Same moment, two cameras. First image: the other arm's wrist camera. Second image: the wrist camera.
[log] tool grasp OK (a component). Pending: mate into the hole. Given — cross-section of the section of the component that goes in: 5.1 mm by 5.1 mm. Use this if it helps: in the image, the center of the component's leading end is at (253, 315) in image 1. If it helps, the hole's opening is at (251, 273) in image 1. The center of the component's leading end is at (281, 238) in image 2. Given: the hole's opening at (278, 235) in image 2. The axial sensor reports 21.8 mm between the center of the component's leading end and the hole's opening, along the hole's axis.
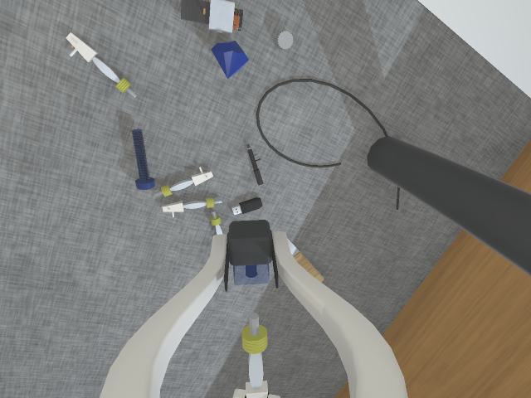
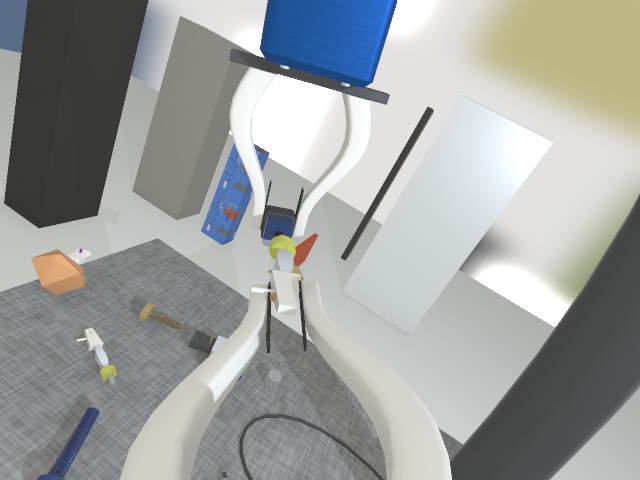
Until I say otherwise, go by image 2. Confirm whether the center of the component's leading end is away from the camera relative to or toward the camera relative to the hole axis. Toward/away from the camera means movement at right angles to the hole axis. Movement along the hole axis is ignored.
toward
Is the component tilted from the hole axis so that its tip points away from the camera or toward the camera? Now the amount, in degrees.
away, 3.8°
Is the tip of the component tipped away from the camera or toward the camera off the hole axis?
away
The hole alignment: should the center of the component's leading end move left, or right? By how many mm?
left, 2 mm
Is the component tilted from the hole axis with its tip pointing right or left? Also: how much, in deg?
left, 0.6°
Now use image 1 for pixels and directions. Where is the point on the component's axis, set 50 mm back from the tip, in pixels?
(256, 384)
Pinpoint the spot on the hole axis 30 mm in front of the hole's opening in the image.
(253, 316)
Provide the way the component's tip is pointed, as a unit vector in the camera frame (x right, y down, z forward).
[-0.02, -0.94, -0.33]
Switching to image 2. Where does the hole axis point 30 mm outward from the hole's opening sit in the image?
(278, 256)
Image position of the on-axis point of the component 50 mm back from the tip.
(284, 276)
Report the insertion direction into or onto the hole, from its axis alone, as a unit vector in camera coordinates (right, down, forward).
[-0.11, -0.42, 0.90]
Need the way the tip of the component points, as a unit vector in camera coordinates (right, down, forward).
[-0.13, -0.35, 0.93]
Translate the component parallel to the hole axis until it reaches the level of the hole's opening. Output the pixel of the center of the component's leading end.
(281, 224)
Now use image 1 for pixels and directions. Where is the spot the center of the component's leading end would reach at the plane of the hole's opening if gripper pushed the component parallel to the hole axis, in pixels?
(252, 283)
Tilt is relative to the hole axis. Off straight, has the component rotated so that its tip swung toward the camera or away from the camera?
Away from the camera
